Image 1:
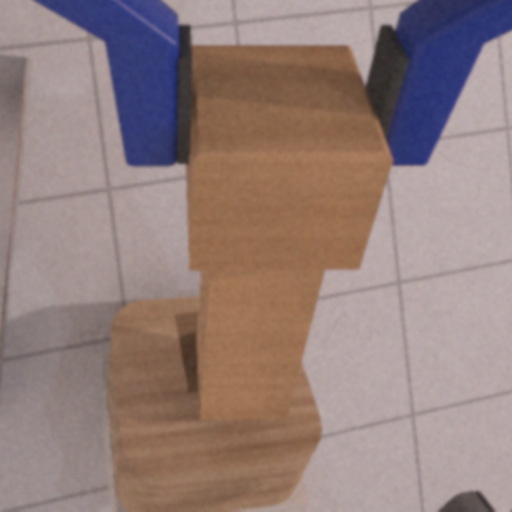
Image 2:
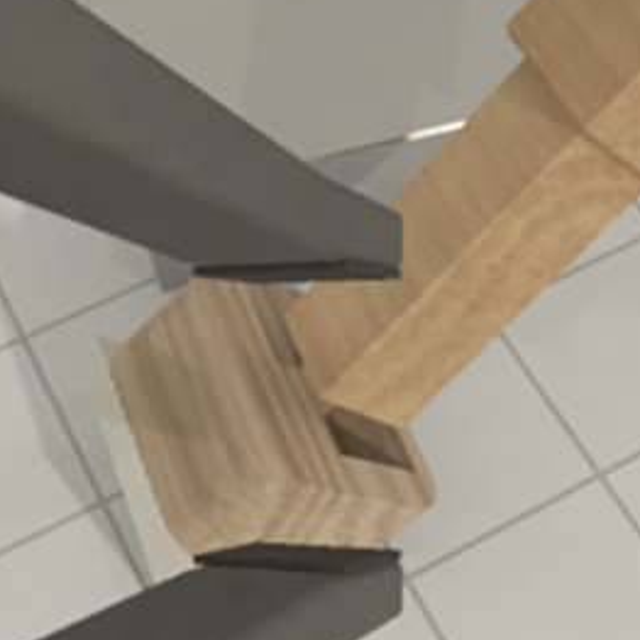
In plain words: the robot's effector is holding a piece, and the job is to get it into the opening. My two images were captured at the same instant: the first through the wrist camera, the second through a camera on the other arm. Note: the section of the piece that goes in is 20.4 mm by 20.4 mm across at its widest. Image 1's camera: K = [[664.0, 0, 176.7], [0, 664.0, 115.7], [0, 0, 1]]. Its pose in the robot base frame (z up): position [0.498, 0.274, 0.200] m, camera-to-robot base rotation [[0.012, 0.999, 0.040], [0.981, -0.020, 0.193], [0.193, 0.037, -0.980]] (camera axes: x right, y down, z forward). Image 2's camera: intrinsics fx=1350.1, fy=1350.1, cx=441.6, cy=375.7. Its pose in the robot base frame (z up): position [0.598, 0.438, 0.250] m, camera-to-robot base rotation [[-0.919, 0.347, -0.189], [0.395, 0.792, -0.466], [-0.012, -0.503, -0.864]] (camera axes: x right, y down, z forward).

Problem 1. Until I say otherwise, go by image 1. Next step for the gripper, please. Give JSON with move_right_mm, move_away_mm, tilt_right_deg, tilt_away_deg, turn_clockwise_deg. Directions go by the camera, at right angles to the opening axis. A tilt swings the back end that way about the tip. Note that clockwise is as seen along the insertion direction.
{"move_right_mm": -6.1, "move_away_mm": 11.9, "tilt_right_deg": 5, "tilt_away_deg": 4, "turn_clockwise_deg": -8}

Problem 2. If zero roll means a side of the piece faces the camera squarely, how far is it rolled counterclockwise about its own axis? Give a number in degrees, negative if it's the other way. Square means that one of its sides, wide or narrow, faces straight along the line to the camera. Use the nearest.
13
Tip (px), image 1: (239, 377)
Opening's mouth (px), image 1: (223, 347)
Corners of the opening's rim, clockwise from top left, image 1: (174, 313), (254, 307), (276, 384), (188, 393)
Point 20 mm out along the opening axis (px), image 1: (235, 303)
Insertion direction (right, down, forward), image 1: [-0.11, 0.77, 0.62]
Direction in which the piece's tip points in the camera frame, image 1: [-0.01, 0.76, 0.65]
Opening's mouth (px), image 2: (356, 412)
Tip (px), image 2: (342, 372)
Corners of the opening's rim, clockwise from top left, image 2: (294, 351), (371, 375), (416, 472), (339, 455)
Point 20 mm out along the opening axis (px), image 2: (433, 349)
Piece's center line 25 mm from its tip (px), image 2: (437, 275)
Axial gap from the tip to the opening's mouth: 8.3 mm
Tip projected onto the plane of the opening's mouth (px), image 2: (309, 399)
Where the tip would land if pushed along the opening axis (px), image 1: (234, 395)

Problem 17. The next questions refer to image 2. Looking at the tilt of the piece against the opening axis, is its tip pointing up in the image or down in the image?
Down

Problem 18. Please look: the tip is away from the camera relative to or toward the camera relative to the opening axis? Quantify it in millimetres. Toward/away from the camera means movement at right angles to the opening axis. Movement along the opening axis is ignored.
11.3 mm toward

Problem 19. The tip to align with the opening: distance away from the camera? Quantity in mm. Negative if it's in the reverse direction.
11.3
